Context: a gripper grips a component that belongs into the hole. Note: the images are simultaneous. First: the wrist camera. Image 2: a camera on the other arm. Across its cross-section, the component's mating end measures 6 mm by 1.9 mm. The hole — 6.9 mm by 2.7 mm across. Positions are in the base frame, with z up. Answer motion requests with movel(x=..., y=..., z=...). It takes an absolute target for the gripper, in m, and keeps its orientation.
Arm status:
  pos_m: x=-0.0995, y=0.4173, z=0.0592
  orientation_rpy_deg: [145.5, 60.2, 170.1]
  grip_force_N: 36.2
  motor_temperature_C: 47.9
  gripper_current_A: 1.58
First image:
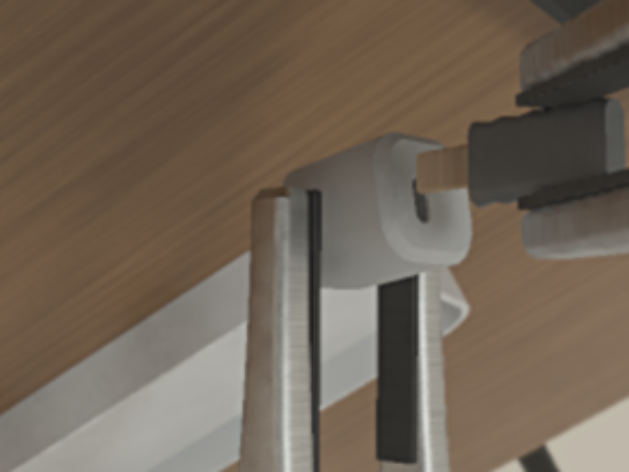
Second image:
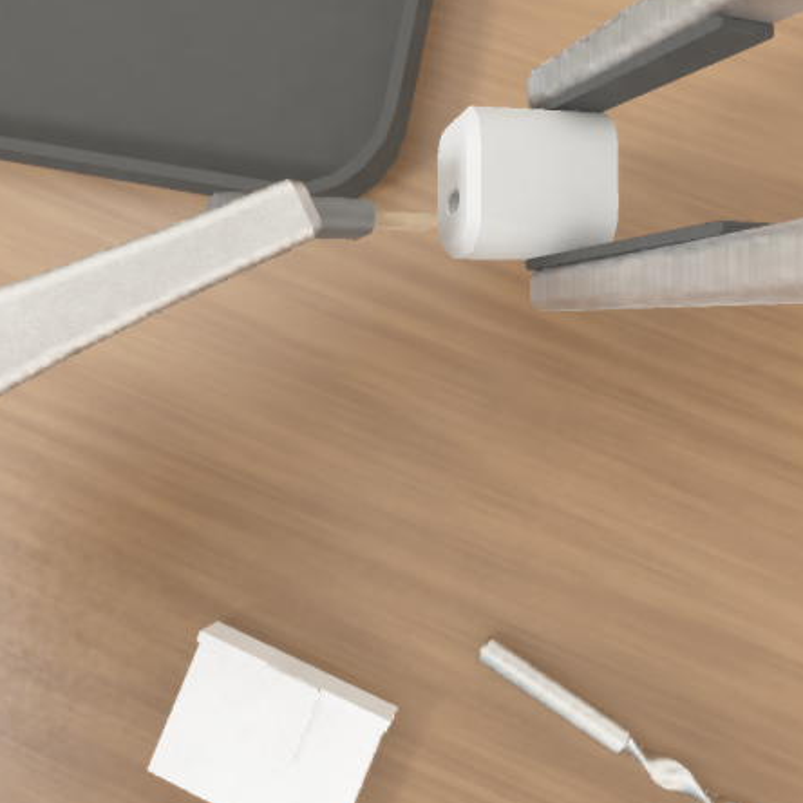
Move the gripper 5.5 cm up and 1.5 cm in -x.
movel(x=-0.1145, y=0.4173, z=0.1142)
